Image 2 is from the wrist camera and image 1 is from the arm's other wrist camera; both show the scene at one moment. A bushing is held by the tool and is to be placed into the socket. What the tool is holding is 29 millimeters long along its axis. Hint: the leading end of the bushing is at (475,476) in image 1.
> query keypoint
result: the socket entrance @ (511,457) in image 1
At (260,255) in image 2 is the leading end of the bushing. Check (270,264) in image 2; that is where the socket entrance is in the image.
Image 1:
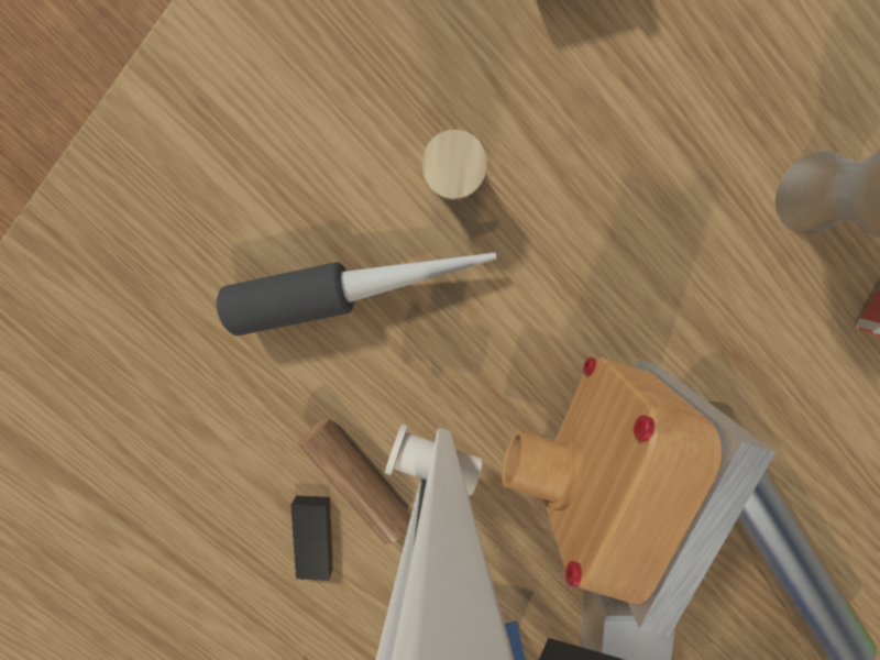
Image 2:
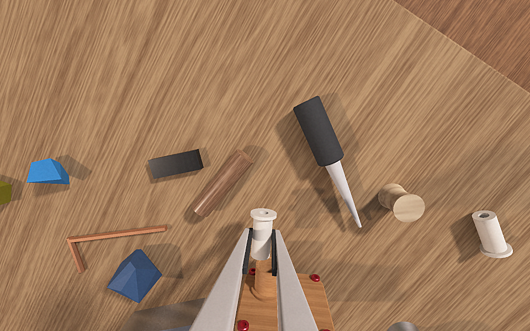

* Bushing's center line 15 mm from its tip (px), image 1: (432,461)
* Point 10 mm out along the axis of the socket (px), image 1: (484,449)
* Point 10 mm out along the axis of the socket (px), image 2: (271,251)
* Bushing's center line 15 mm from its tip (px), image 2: (262,233)
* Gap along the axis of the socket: 1.1 cm
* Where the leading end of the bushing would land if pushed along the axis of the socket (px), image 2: (259,270)
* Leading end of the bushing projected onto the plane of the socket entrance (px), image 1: (507,486)
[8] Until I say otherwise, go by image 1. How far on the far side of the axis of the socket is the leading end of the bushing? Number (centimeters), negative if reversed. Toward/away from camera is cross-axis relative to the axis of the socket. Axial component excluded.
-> -0.3
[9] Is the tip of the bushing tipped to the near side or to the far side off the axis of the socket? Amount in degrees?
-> 3° to the near side
